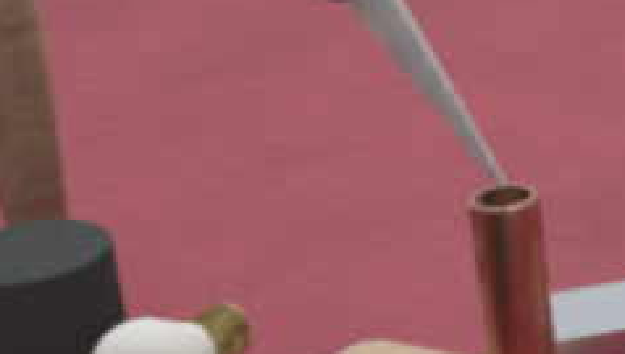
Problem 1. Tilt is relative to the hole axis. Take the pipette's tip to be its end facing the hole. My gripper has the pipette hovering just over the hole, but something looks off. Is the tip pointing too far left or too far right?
Too far right.
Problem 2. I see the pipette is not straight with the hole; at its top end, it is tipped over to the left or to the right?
It is tipped to the left.
